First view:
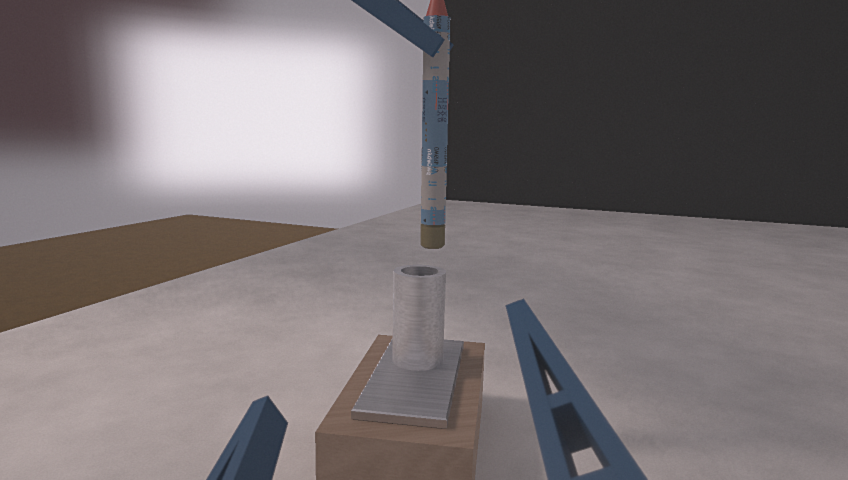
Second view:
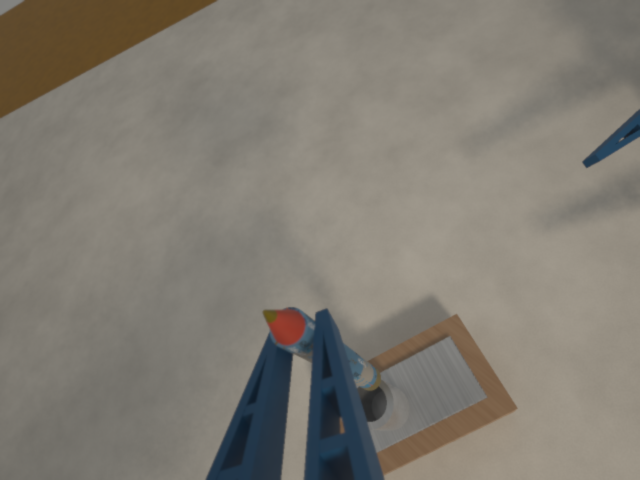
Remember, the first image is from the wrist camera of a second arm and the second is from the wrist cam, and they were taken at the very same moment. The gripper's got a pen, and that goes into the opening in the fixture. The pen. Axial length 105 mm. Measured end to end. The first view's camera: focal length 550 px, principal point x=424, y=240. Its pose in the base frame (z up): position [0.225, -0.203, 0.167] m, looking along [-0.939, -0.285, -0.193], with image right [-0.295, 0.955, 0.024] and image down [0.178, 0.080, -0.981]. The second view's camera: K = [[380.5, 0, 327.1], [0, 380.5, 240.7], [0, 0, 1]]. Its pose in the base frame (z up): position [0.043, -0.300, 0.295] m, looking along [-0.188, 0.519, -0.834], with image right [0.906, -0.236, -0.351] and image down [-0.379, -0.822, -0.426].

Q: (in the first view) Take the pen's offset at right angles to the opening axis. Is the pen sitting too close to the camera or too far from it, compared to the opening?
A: Too close
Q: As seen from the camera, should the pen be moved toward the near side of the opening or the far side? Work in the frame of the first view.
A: far
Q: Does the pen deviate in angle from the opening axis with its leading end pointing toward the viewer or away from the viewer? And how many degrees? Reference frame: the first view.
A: 2° away
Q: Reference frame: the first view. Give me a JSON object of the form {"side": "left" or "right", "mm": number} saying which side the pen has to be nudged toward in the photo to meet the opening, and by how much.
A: {"side": "left", "mm": 5}
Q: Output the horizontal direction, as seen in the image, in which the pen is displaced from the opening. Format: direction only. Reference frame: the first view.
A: right
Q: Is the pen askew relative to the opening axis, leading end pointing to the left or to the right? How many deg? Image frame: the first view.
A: 1° right
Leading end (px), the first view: x=432, y=246
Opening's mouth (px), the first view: x=419, y=270
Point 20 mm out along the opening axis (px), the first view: x=420, y=226
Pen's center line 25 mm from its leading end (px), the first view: x=433, y=188
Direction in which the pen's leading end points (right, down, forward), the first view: [-0.01, 0.97, 0.23]
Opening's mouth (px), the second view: x=369, y=402
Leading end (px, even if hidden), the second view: x=370, y=378
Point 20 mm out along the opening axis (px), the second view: x=356, y=398
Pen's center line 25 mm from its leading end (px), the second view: x=356, y=369
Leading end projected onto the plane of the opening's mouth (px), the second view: x=377, y=381
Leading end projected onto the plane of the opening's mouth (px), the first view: x=431, y=276
